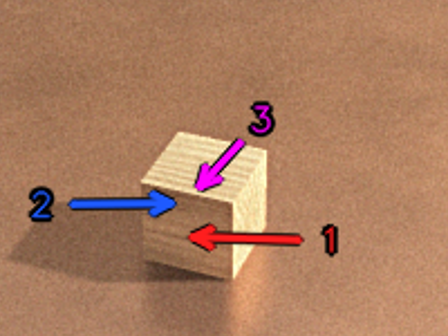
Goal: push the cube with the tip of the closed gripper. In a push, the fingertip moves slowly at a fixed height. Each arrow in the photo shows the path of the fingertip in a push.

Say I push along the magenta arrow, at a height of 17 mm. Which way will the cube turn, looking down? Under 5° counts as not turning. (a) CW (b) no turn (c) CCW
c
